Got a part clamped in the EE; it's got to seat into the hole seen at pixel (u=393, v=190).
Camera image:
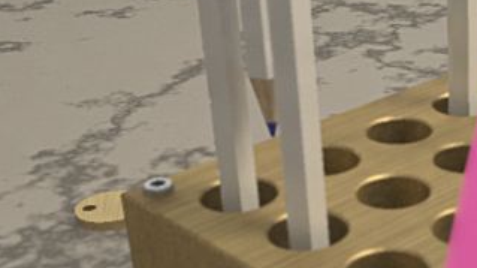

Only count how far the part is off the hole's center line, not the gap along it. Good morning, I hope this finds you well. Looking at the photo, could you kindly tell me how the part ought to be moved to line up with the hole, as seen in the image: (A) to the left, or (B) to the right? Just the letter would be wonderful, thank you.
B
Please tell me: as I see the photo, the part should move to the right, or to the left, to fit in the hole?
To the right
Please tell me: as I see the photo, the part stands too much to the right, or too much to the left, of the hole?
Too much to the left
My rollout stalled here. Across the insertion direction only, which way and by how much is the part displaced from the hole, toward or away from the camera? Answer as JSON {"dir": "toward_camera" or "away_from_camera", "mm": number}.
{"dir": "toward_camera", "mm": 3.6}
